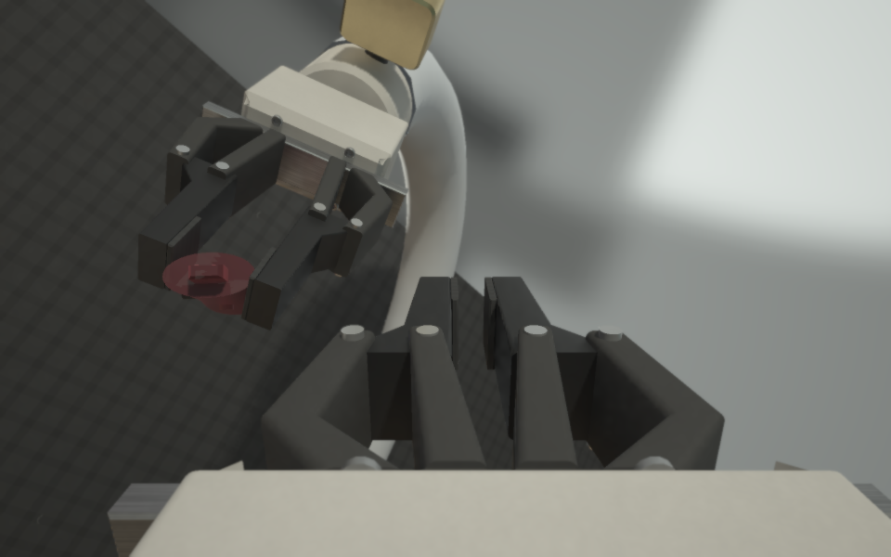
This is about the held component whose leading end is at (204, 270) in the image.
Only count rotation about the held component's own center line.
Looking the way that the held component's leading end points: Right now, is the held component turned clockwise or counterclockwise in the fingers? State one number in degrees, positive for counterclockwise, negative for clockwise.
-25
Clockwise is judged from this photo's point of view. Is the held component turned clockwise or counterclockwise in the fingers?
Counterclockwise
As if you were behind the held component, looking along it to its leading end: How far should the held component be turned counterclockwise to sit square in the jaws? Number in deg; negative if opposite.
25
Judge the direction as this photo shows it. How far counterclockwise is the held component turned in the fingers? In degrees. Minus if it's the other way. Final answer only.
25
